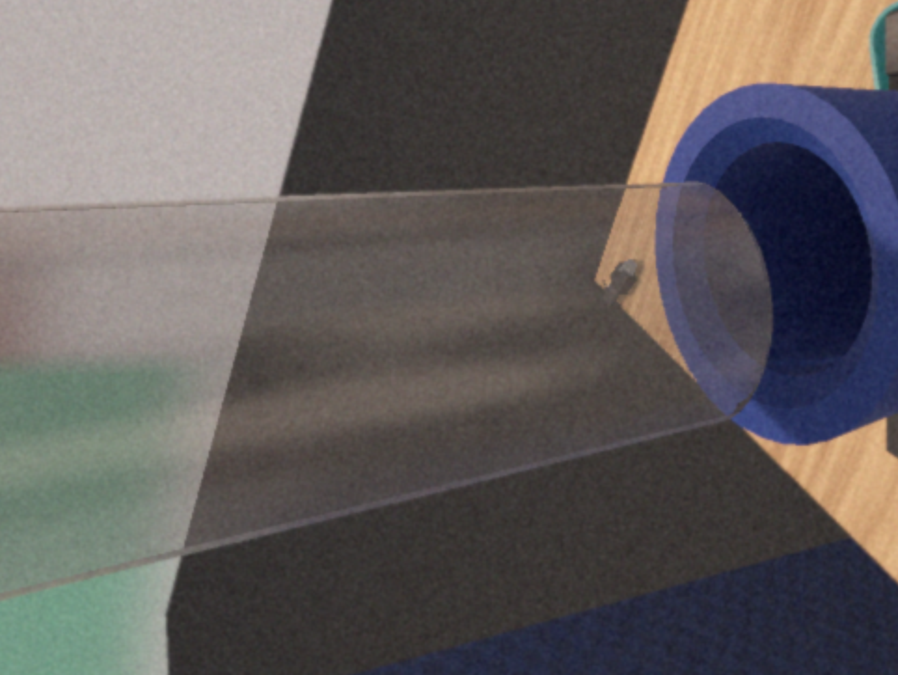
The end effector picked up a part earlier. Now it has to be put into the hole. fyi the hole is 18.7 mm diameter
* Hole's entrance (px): (760, 260)
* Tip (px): (707, 297)
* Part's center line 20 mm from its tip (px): (433, 335)
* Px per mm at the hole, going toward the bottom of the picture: 12.8
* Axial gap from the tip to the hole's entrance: 5 mm
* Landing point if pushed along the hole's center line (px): (754, 289)
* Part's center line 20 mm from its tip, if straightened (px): (447, 346)

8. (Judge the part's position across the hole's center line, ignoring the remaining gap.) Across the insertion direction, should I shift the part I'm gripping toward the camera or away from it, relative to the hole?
I should shift it toward the camera.

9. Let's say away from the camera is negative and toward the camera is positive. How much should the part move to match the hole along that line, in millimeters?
+1 mm

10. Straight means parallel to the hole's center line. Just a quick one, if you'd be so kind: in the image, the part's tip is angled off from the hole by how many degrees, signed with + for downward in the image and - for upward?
+2°

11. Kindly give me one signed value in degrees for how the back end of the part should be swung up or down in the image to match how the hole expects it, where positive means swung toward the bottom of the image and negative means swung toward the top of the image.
+2°

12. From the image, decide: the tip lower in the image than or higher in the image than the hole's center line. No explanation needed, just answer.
Lower

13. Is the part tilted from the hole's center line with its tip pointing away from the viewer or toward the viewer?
Toward

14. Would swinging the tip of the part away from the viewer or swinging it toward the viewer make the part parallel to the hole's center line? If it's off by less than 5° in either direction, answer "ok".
Away
